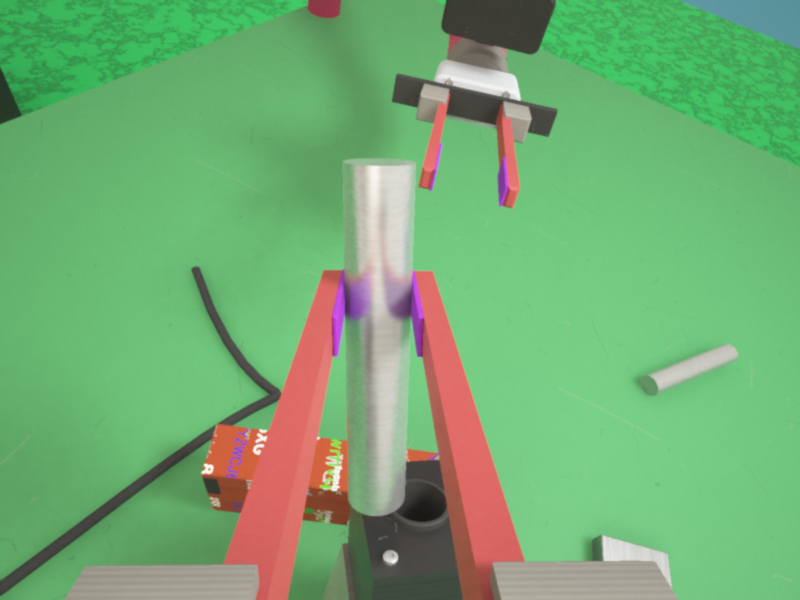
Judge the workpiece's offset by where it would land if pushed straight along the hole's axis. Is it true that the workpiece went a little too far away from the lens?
No
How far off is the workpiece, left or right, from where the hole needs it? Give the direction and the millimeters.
12.7 mm left
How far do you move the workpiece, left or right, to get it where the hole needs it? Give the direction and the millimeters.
12.7 mm right
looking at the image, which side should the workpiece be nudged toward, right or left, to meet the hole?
right
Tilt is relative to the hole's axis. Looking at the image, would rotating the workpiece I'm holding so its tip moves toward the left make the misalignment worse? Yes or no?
No
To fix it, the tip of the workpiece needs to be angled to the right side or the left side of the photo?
It needs to be angled to the left side.
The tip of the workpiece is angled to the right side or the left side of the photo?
It is angled to the right side.
